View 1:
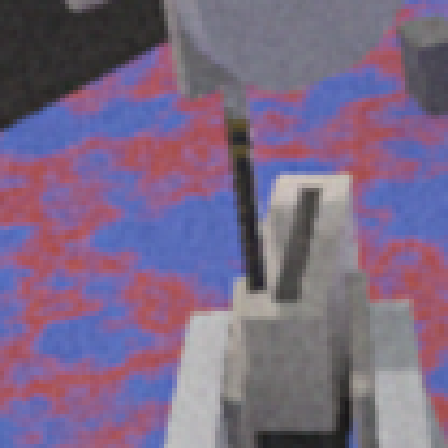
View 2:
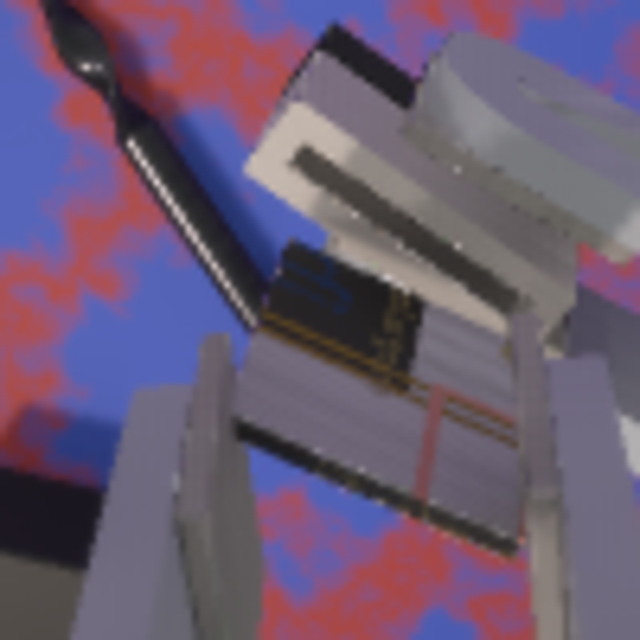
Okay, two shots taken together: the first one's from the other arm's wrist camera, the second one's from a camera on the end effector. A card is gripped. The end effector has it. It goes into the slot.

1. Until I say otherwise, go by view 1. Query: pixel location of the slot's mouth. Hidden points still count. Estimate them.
[298, 239]

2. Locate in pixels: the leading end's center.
[252, 232]

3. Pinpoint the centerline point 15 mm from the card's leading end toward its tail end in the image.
[236, 101]

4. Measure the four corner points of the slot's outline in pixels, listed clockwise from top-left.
[300, 186], [322, 186], [296, 301], [271, 301]

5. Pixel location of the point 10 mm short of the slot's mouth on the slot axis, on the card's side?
[289, 155]

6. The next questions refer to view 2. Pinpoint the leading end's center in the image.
[411, 303]

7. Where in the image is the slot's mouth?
[410, 235]

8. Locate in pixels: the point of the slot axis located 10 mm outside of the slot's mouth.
[398, 282]

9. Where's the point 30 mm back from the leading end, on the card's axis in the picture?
[374, 475]

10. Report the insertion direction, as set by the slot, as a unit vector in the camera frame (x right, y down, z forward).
[0.03, -0.22, 0.97]

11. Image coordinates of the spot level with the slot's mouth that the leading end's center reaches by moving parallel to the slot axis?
[414, 290]

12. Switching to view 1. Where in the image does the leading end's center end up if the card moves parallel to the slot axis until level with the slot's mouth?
[255, 256]

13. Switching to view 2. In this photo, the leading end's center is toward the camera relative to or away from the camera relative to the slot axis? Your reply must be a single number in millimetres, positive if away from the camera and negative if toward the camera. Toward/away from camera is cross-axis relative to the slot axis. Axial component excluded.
5.1

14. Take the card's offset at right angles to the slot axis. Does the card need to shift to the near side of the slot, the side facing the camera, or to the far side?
near

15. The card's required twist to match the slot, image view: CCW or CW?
CW

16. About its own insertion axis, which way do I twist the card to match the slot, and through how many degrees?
Clockwise, through 11 degrees.

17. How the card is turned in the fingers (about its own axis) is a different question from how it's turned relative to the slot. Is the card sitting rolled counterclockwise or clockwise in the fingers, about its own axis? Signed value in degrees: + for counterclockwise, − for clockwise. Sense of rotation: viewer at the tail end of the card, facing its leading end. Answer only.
-30

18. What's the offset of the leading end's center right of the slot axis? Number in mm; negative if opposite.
1.5

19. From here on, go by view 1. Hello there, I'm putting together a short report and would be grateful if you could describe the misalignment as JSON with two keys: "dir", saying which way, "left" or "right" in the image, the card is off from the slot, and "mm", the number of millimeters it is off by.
{"dir": "left", "mm": 4.6}

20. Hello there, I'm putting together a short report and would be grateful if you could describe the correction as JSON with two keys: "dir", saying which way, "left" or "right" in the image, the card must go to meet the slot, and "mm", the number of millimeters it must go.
{"dir": "right", "mm": 4.6}
